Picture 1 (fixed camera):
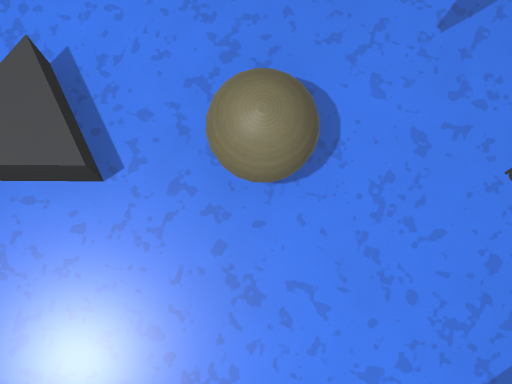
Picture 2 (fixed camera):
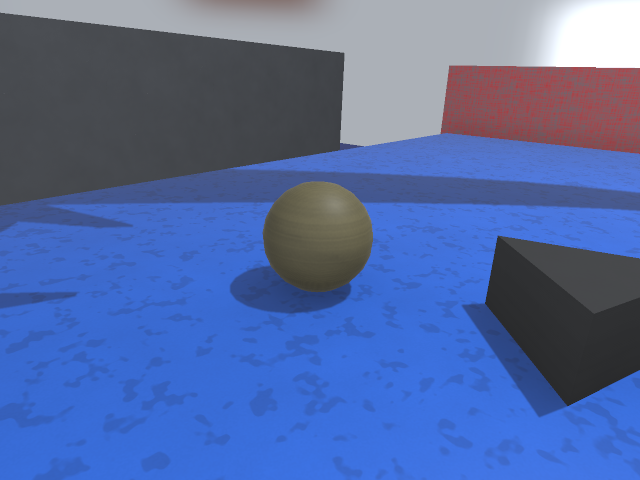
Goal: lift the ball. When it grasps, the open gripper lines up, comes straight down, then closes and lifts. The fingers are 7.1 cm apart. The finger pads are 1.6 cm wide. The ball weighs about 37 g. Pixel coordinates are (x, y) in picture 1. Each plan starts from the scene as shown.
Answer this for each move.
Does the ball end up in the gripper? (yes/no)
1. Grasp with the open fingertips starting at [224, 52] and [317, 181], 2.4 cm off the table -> yes
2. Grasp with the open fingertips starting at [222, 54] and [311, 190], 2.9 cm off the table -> yes
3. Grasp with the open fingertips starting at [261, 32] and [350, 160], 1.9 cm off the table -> no
